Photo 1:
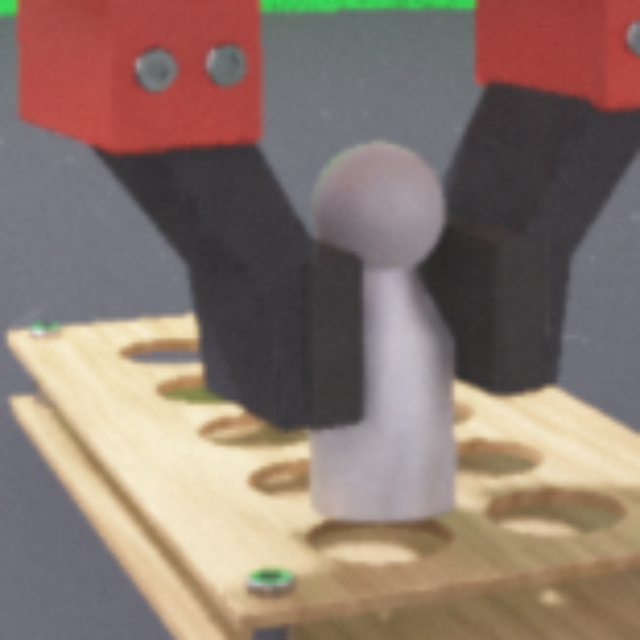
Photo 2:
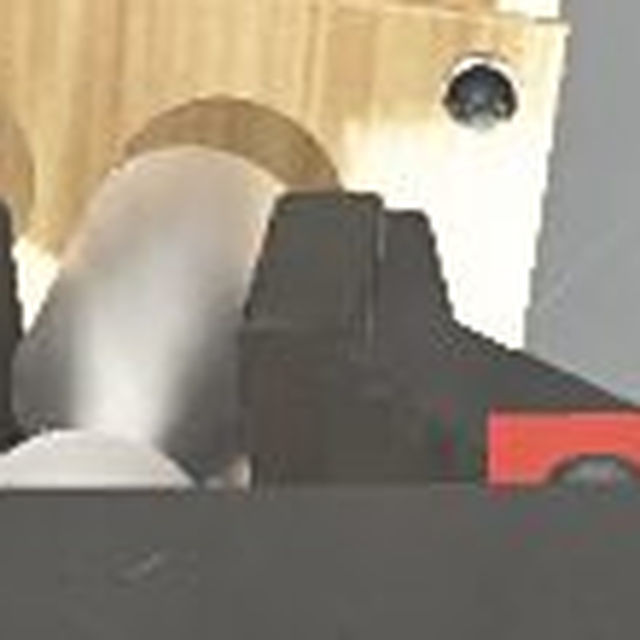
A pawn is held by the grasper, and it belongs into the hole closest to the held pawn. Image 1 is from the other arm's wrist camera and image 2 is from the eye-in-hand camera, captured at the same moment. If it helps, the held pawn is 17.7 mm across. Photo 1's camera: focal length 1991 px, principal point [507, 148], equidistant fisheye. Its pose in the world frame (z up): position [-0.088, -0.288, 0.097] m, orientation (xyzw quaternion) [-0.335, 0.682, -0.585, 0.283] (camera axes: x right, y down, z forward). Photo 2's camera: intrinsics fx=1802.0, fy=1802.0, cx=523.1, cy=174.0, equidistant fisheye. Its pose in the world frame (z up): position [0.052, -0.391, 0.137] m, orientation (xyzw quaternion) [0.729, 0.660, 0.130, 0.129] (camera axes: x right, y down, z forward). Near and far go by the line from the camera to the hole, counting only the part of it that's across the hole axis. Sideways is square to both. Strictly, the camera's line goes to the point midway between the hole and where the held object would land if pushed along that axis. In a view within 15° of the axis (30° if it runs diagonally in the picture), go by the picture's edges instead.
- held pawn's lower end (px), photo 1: [383, 508]
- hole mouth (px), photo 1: [379, 536]
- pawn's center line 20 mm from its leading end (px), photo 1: [380, 345]
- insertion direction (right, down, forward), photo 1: [-0.01, 0.99, 0.16]
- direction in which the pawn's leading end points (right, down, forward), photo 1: [0.01, 1.00, 0.03]
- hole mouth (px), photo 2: [226, 210]
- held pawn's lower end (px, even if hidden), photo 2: [200, 250]
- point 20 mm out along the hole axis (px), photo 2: [185, 328]
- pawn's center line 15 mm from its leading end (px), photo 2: [159, 362]
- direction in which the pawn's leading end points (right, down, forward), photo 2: [0.03, -0.46, 0.89]
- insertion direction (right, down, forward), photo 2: [-0.02, -0.36, 0.93]
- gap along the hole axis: 2.6 mm
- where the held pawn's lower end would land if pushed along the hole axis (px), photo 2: [205, 236]
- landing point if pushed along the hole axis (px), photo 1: [383, 528]
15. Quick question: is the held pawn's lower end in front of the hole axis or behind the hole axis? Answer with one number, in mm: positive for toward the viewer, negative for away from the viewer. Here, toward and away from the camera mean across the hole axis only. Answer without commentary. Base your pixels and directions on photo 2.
-2.6
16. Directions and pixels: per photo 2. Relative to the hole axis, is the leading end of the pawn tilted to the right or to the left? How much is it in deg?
0°
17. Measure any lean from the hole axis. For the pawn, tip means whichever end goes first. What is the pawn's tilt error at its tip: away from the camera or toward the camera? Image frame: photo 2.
The tip is off by 7° toward the camera.
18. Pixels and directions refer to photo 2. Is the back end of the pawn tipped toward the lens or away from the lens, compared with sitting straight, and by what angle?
Away from the lens, 7°
